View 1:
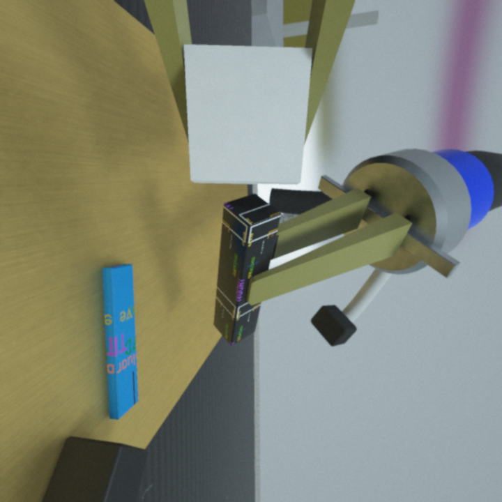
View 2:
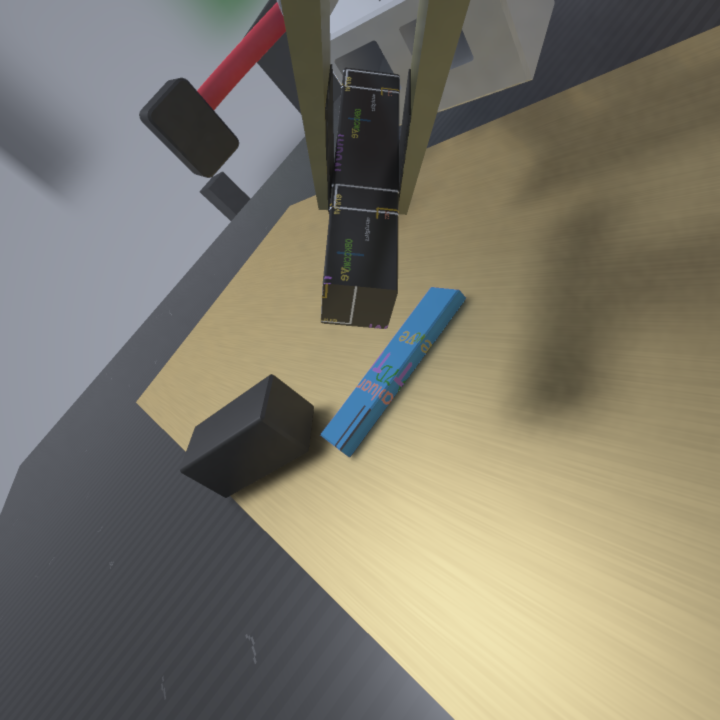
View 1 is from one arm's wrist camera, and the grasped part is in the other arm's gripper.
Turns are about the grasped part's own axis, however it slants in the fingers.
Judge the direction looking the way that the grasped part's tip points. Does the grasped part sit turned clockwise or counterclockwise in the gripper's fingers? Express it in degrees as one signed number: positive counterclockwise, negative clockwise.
-3.7

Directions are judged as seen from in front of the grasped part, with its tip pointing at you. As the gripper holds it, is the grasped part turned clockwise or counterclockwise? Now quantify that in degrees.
3.7 degrees counterclockwise

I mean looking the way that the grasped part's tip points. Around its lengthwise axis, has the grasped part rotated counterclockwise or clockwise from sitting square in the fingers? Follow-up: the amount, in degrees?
3.7 degrees clockwise

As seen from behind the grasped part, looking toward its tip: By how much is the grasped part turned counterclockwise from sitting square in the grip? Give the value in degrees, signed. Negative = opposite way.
-3.7
